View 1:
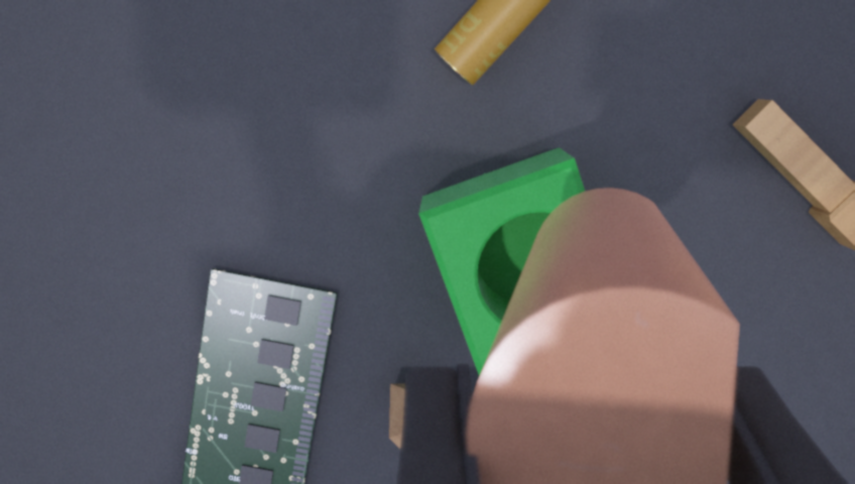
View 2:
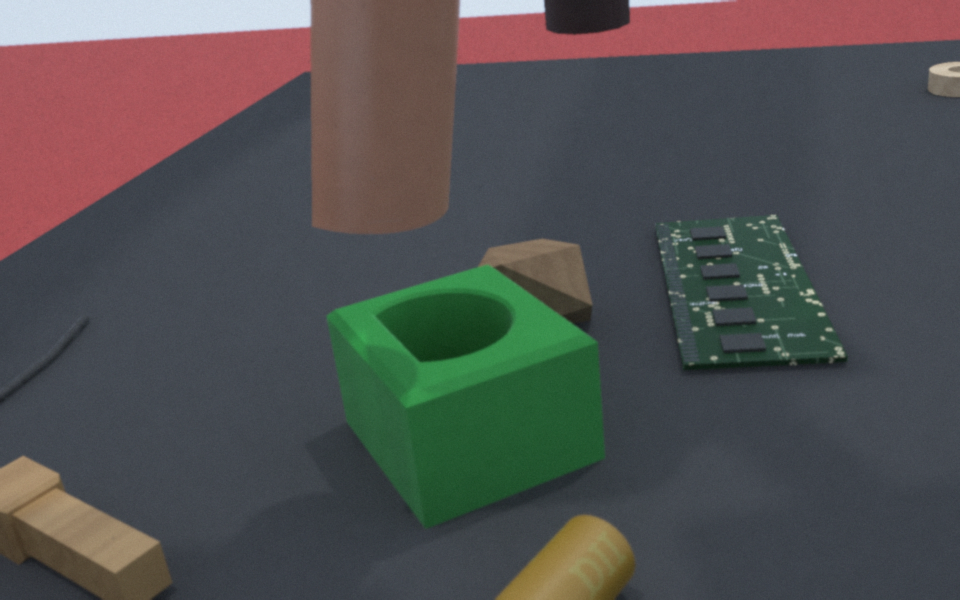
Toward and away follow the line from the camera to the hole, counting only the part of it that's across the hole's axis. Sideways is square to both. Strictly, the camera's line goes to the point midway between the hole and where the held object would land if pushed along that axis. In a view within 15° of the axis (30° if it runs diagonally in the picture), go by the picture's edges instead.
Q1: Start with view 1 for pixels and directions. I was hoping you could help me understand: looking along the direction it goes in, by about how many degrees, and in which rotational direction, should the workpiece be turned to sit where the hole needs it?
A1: 20° counterclockwise

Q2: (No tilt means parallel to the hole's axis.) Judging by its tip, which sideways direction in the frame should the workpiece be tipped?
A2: Left

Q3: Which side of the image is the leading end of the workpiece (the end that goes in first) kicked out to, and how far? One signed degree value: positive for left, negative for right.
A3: -7°

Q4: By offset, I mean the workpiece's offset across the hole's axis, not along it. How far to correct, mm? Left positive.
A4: 14.6 mm

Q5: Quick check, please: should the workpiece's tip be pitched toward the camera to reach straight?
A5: Yes

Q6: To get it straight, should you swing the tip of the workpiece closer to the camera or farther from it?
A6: closer

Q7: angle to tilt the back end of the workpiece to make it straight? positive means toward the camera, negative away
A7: -8°

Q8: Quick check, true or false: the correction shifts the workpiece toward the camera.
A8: False
